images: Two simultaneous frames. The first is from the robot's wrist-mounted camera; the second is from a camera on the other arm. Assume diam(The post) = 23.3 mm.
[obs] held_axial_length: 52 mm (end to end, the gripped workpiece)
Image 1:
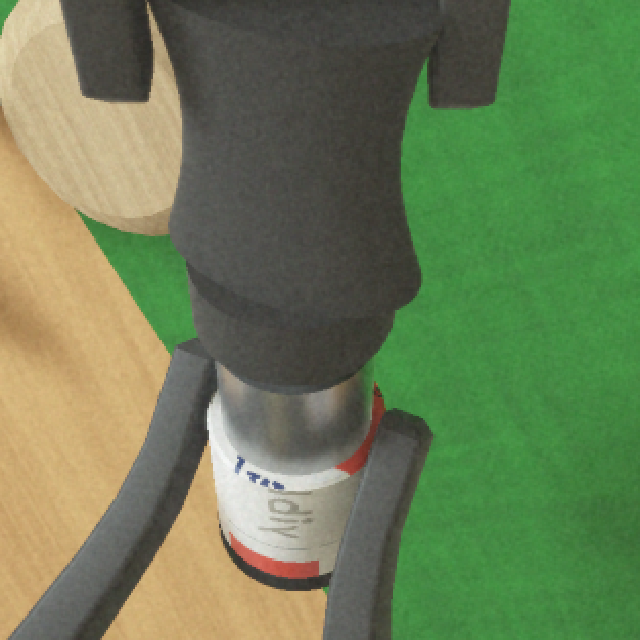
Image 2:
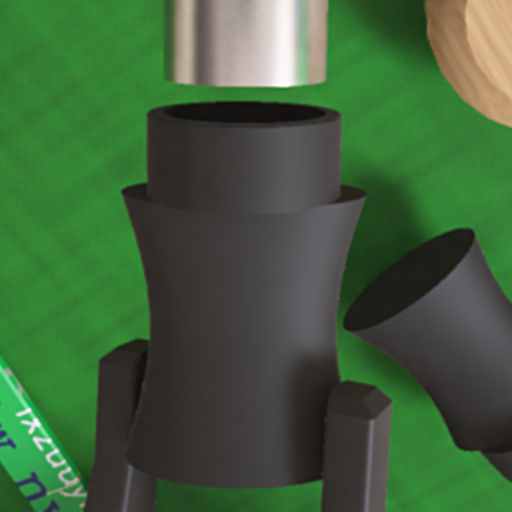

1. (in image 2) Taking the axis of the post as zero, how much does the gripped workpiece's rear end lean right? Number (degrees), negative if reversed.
0
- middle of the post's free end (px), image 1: (294, 329)
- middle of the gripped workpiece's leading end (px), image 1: (294, 307)
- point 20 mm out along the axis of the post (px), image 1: (292, 229)
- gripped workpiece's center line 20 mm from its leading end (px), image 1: (291, 202)
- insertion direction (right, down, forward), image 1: [-0.02, 0.68, 0.74]
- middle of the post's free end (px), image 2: (245, 78)
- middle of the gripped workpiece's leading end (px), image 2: (244, 111)
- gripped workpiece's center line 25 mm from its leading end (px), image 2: (243, 278)
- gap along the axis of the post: 5 mm
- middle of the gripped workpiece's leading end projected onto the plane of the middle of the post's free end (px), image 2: (245, 78)
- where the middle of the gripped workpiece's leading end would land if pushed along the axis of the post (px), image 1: (294, 329)
